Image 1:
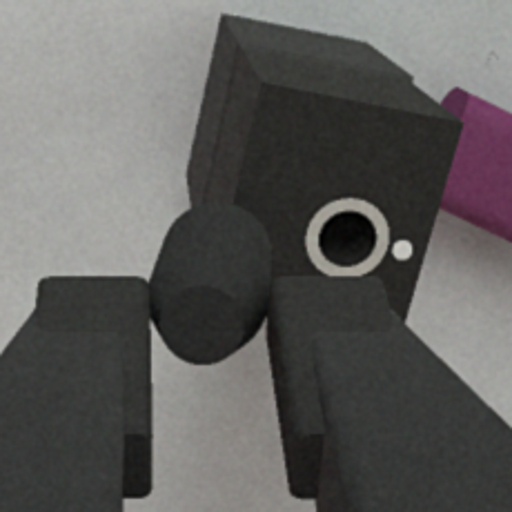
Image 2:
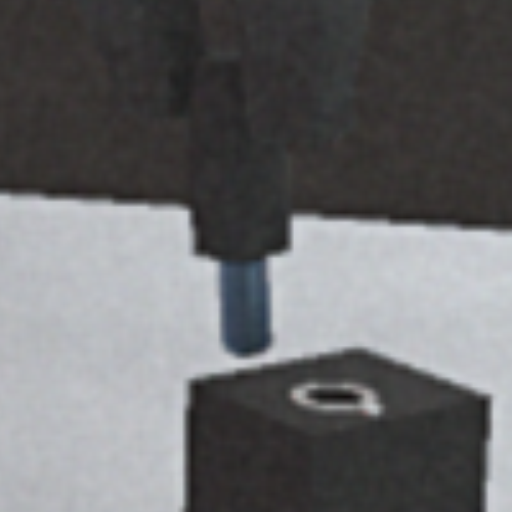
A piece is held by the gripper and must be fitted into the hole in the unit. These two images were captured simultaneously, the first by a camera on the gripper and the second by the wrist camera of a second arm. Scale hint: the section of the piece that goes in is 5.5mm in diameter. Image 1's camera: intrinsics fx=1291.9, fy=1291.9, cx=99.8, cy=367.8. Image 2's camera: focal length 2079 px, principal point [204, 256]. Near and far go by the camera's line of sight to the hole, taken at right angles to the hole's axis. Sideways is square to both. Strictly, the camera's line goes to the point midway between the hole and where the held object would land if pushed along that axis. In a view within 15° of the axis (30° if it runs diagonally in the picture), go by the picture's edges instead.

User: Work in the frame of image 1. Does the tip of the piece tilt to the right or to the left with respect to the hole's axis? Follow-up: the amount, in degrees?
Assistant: Right, 6°
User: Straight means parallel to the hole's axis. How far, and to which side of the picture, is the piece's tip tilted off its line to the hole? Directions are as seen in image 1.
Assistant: 6° to the right
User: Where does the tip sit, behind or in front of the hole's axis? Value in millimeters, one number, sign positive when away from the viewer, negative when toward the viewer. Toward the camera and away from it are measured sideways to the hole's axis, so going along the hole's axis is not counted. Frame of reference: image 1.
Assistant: -6.7
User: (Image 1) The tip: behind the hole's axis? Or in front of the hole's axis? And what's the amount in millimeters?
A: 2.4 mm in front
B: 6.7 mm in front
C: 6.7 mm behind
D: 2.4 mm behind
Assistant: B
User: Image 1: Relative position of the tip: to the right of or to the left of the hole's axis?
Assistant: Left
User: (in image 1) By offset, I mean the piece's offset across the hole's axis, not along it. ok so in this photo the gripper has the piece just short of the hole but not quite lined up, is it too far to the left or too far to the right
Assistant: too far to the left
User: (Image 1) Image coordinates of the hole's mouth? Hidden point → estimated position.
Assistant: [347, 238]
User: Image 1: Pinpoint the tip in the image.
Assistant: [222, 226]
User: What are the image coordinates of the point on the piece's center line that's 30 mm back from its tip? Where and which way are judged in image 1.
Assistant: [203, 319]
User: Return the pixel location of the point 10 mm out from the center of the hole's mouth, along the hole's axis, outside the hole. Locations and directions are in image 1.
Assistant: [362, 265]
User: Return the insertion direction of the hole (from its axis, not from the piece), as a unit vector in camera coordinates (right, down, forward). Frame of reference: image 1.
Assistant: [0.03, -0.36, 0.93]
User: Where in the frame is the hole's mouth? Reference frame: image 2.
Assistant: [334, 396]
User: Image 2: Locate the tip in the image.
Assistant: [247, 353]
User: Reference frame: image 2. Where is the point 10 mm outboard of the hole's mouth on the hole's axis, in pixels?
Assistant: [338, 301]
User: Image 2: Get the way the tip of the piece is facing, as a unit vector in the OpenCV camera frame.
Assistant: [0.06, 0.98, 0.17]
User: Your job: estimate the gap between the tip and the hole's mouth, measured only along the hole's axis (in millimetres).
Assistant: 1.3 mm
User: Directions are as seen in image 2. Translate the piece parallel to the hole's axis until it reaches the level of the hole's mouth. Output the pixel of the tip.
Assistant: [247, 365]
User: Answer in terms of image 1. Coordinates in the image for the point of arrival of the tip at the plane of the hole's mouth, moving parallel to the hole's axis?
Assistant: [221, 223]
